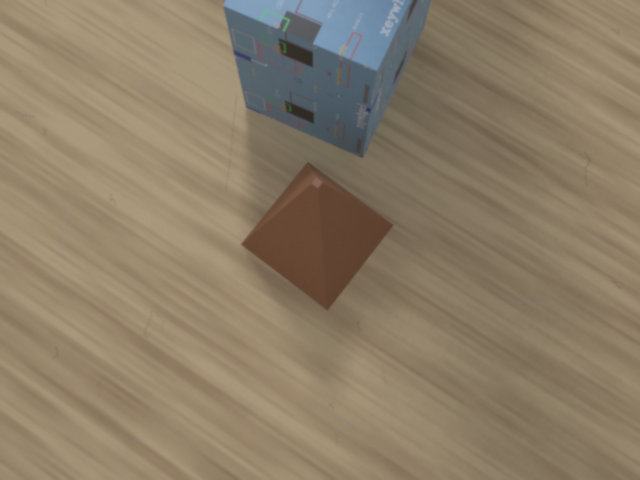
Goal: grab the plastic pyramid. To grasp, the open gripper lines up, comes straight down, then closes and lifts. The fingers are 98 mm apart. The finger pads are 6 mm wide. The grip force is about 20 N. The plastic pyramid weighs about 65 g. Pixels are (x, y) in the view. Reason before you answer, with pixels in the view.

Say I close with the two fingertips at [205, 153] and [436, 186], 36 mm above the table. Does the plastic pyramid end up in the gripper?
Way in: clear.
The fingers overlap it by 7 mm from their tips.
They meet a corner or a slope.
That's too steep for friction to hold.
Answer: No.
